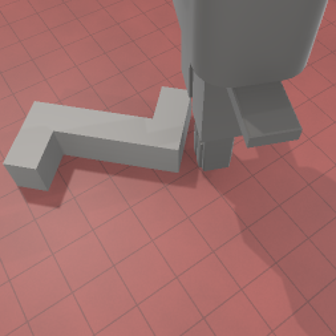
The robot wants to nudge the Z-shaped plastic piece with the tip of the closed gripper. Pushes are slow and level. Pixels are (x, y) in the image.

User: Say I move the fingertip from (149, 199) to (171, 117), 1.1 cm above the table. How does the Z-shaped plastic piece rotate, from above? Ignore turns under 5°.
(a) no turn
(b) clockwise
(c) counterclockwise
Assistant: c
